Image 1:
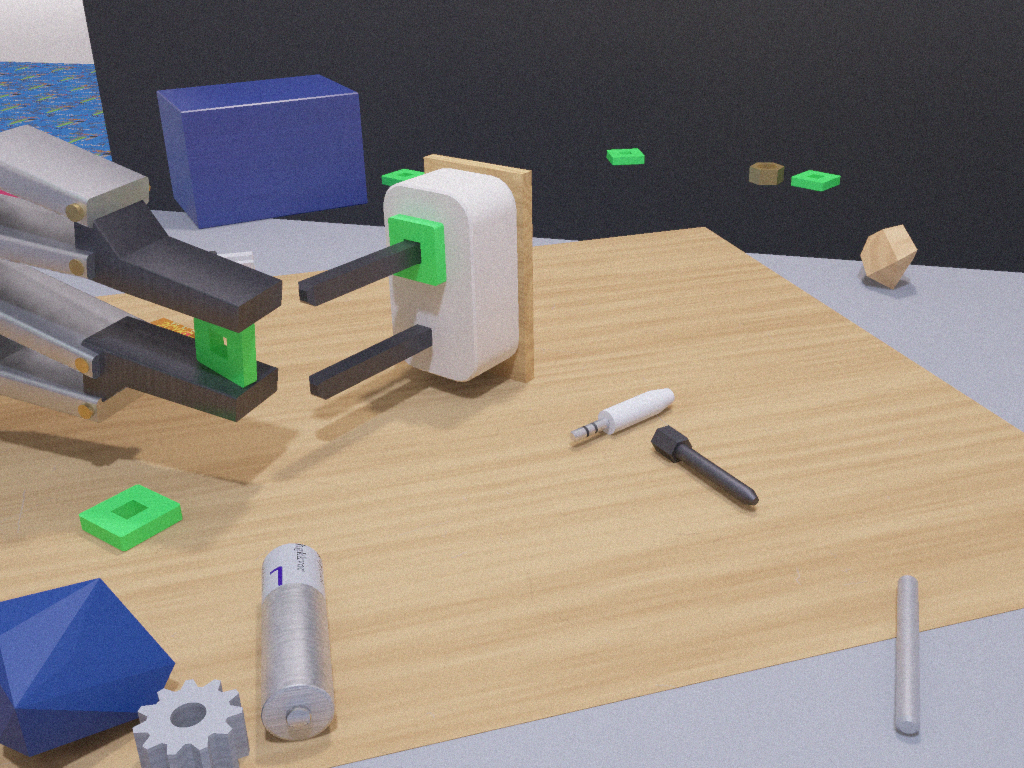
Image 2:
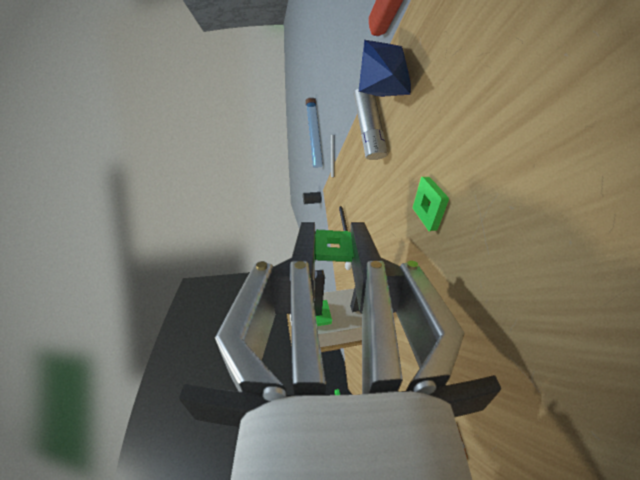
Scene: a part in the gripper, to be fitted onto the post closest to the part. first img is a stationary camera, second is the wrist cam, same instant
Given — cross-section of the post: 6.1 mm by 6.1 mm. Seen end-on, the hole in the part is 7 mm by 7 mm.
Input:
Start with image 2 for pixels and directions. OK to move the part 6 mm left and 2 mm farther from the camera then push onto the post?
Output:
No. Tilt the part's tail end 3 degrees left, pivoting on its leading end. Turn it 11 degrees counterclockwise, as seen from its tail end. Then make that move, and guide it straight on.
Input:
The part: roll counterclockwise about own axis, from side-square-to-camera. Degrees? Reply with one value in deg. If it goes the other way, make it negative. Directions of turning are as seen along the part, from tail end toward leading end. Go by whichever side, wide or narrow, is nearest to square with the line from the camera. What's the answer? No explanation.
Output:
+9
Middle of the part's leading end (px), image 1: (232, 338)
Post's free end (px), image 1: (303, 295)
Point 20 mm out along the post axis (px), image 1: (246, 318)
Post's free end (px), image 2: (319, 272)
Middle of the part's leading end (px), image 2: (332, 248)
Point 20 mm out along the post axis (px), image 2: (320, 248)
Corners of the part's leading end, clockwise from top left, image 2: (315, 235), (349, 237), (352, 263), (314, 260)
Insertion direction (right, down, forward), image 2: [-0.04, 0.72, 0.69]
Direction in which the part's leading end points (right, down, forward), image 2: [-0.09, 0.73, 0.68]
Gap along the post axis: 23 mm
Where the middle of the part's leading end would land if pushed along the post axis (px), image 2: (329, 275)
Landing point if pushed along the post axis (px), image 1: (296, 311)
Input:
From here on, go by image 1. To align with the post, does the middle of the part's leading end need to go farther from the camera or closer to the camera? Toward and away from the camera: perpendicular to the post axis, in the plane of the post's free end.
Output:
Closer
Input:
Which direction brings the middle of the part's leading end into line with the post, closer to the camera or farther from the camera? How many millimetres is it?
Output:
Closer, 6 mm
